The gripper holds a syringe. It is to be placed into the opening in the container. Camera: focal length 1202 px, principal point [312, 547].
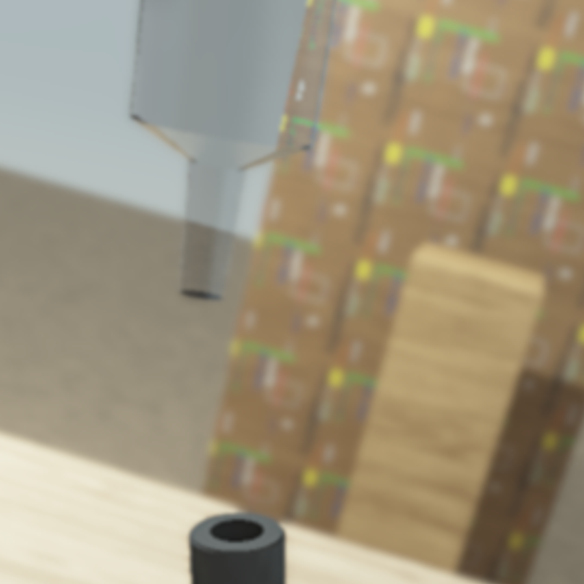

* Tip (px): [200, 295]
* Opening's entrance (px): [237, 530]
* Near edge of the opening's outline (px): [237, 542]
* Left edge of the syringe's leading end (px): [178, 291]
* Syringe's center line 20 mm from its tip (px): [228, 83]
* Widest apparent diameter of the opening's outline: 55 px
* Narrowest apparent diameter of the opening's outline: 23 px
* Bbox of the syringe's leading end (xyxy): [178, 289, 223, 300]
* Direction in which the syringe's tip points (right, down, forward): [-0.16, 0.91, 0.37]
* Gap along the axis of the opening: 26.7 mm
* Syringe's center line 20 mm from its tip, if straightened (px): [193, 81]
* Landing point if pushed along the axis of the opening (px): [208, 536]
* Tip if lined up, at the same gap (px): [231, 291]
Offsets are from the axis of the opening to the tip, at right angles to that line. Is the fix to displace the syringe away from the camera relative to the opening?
Yes
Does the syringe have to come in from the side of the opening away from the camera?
No
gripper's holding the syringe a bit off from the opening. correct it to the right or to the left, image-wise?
to the right
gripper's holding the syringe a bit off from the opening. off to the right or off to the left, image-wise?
to the left
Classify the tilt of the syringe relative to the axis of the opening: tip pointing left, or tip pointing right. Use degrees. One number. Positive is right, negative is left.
-9
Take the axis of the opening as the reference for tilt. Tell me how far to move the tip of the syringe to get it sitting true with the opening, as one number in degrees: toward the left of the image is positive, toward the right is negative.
-9°
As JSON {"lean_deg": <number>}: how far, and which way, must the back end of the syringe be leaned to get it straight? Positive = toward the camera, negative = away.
{"lean_deg": 3}
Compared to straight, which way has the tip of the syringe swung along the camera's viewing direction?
Toward the camera
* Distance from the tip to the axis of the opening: 3.4 mm
